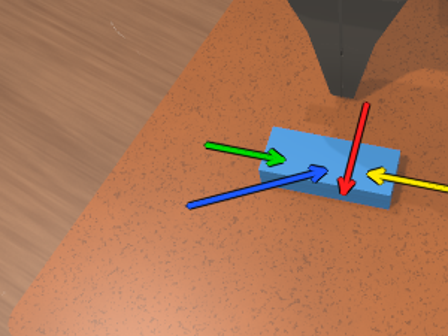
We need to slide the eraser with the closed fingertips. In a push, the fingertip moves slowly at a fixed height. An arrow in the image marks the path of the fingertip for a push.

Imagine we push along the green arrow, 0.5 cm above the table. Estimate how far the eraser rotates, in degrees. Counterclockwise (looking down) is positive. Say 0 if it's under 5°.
0

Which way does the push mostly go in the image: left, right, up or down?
right

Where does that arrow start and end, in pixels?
From (207, 145) to (281, 159)
